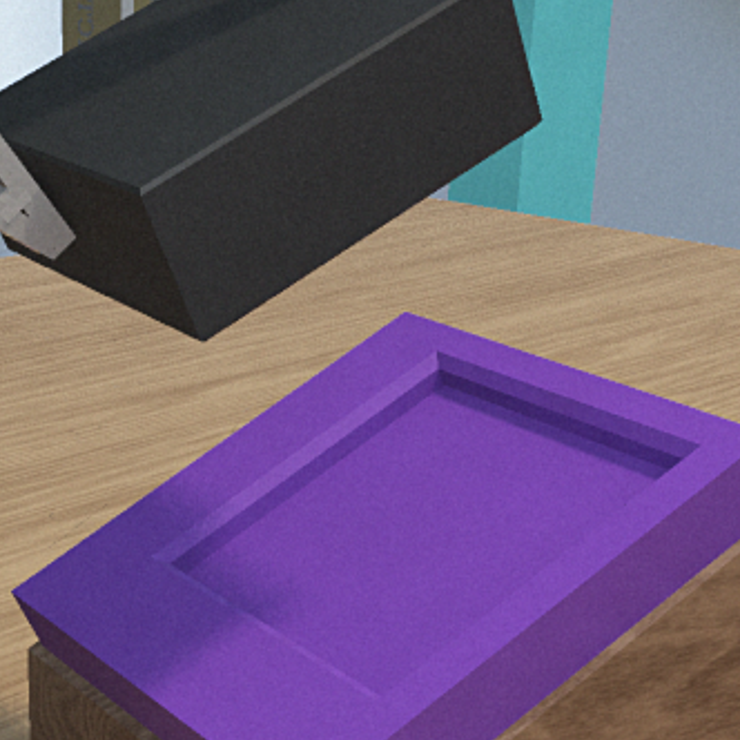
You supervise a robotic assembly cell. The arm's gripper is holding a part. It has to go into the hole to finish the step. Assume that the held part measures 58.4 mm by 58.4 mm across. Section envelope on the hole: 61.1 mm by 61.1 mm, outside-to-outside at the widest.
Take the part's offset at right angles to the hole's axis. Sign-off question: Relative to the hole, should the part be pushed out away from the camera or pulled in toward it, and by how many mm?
In toward the camera, 7 mm

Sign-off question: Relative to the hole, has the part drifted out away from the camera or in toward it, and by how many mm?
Out away from the camera, 7 mm

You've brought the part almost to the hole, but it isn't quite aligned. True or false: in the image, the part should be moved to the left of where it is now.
False
